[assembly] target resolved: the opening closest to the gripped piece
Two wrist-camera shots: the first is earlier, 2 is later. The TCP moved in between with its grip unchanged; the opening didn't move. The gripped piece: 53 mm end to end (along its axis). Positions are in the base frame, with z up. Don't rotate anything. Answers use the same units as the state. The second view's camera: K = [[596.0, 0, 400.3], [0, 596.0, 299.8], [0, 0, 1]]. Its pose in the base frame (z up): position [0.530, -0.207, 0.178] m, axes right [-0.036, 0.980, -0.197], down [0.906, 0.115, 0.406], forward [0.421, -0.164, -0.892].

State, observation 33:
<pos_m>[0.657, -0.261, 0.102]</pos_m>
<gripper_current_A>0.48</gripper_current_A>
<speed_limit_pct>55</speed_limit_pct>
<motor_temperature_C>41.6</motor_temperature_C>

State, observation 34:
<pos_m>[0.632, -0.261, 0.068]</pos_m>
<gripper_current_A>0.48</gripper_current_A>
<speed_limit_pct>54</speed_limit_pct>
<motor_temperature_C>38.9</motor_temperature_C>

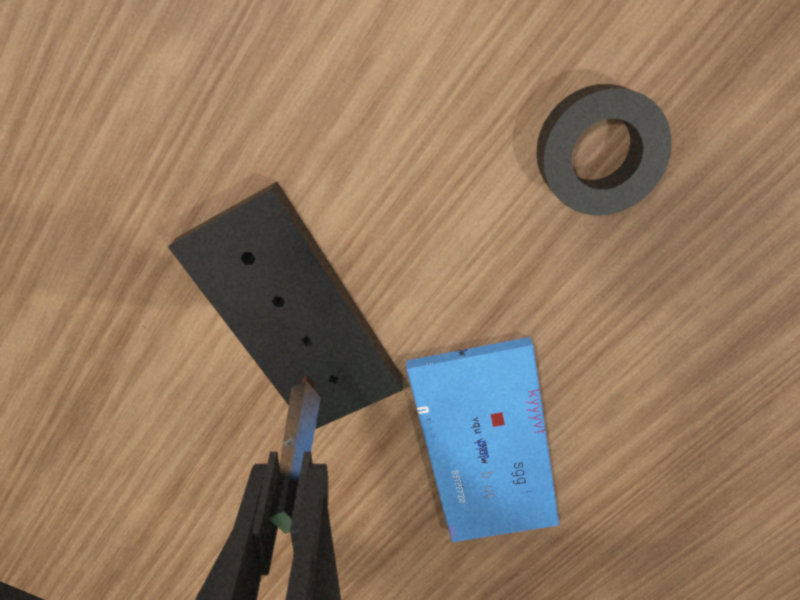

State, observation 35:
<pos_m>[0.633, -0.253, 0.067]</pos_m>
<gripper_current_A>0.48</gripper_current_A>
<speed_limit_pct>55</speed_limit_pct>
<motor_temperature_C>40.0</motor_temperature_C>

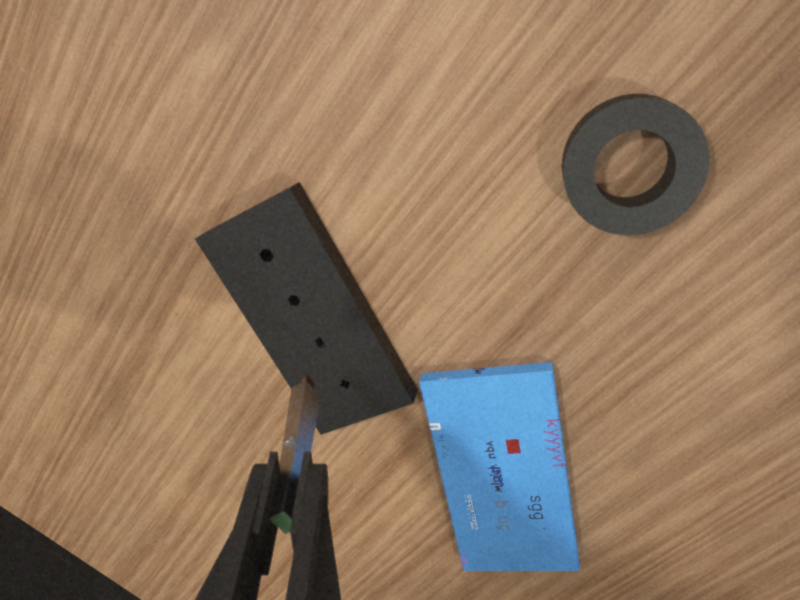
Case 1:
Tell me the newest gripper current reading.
0.48 A
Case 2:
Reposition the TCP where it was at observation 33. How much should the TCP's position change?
[0.024, -0.008, 0.035]
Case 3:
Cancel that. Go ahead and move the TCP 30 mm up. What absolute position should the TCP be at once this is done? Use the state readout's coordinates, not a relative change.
[0.633, -0.253, 0.097]
